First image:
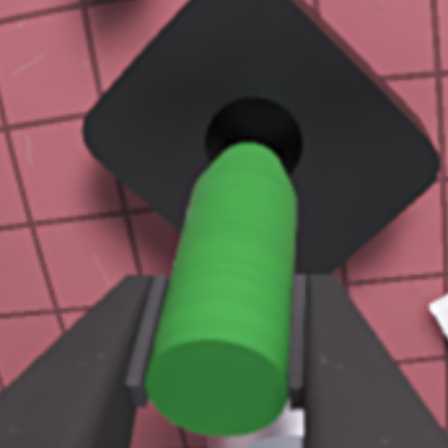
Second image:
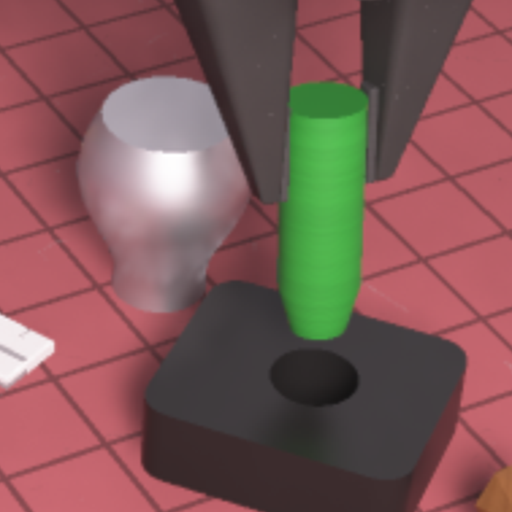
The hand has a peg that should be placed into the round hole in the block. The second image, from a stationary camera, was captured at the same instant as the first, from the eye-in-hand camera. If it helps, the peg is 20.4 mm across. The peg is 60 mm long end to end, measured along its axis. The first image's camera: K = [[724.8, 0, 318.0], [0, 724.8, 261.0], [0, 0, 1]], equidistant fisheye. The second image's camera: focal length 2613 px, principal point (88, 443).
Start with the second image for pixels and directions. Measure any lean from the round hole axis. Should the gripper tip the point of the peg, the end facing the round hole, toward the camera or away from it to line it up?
Away from it

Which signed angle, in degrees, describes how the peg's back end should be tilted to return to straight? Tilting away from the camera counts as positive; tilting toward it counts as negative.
-9°

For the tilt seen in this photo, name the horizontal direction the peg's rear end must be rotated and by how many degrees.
Right, 4°

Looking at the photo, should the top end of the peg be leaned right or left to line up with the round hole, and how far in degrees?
Right, 4°

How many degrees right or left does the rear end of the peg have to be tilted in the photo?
4° right.
